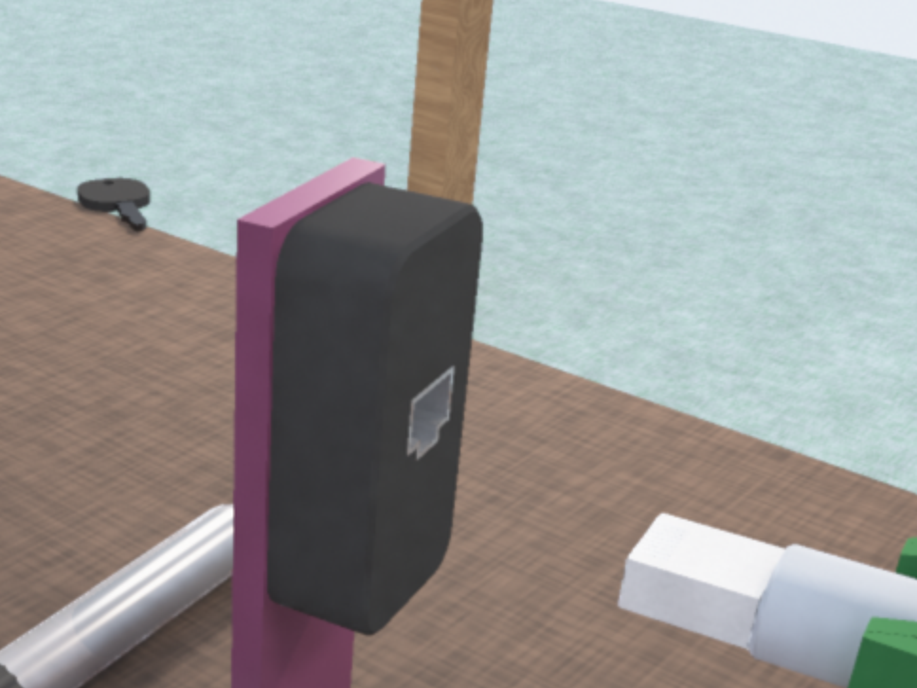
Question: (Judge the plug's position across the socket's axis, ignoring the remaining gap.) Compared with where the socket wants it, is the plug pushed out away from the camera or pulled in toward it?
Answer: Pulled in
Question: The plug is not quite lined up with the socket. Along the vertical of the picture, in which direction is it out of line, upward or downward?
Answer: Downward
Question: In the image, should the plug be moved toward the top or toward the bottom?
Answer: Top
